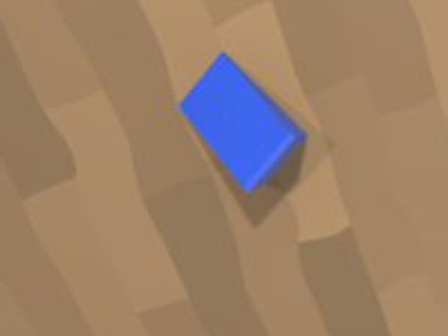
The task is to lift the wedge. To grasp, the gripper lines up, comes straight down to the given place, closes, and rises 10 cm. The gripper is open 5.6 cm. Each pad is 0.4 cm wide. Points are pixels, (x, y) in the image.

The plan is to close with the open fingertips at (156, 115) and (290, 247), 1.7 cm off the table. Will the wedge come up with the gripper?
No
